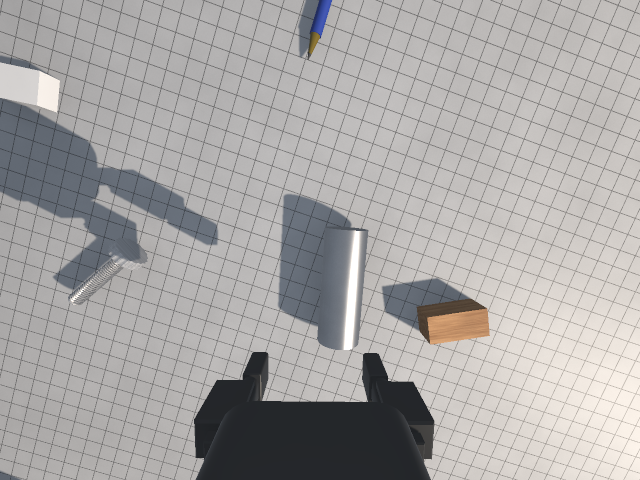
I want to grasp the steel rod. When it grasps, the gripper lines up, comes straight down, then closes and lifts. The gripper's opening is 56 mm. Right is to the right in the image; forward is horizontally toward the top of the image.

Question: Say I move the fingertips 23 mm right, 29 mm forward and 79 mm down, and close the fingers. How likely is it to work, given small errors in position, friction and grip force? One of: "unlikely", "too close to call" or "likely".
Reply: likely

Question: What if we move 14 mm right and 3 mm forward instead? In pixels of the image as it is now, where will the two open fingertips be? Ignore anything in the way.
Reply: (291, 361) and (385, 362)

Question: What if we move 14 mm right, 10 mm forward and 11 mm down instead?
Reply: (293, 341) and (382, 342)

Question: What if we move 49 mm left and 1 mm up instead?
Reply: (184, 367) and (279, 368)

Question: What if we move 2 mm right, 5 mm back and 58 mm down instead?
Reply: (283, 330) and (353, 331)

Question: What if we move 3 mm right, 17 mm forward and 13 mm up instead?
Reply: (269, 350) and (372, 351)

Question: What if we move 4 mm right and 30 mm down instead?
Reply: (281, 342) and (361, 342)

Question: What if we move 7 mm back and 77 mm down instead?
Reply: (283, 324) and (348, 324)

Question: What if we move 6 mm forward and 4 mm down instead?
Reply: (269, 353) and (361, 354)
